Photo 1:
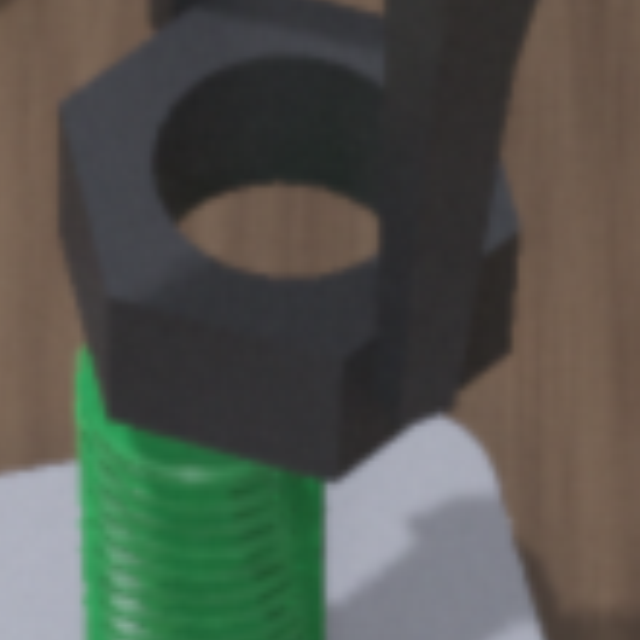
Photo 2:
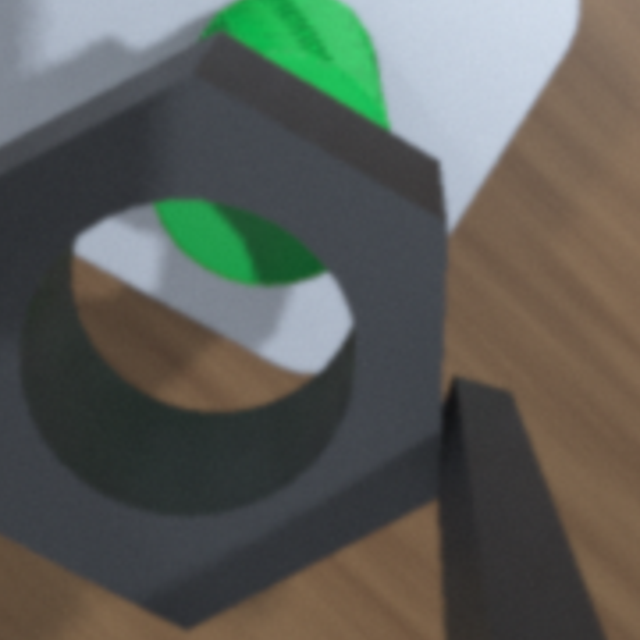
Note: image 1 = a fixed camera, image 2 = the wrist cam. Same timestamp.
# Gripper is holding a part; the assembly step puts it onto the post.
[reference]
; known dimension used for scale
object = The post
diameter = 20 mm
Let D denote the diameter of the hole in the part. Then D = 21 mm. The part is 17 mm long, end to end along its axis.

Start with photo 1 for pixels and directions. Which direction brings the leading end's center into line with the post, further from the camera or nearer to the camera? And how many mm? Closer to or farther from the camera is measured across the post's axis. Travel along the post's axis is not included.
1.3 mm nearer
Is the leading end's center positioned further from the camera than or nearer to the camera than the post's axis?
further
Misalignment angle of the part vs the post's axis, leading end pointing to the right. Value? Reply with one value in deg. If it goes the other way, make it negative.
-2
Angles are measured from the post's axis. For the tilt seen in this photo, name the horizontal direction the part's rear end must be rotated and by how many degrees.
Left, 2°
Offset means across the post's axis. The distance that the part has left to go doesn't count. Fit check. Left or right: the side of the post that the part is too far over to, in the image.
Right
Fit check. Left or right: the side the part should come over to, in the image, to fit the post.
Left
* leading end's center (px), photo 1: [283, 293]
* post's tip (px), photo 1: [200, 375]
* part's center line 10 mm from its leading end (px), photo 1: [286, 218]
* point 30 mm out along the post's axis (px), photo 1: [196, 144]
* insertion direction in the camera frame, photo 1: [0.00, 0.61, 0.80]
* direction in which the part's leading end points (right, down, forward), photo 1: [-0.03, 0.59, 0.80]
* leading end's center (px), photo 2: [218, 276]
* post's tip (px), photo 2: [270, 172]
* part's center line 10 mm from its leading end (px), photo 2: [202, 323]
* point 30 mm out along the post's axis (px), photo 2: [250, 291]
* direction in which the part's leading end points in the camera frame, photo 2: [-0.09, -0.17, 0.98]
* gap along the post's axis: 8.9 mm
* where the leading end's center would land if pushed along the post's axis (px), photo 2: [226, 242]
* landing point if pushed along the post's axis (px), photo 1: [283, 360]
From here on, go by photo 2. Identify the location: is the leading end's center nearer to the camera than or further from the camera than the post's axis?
further
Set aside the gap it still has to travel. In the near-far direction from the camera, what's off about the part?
It's too far from the camera.
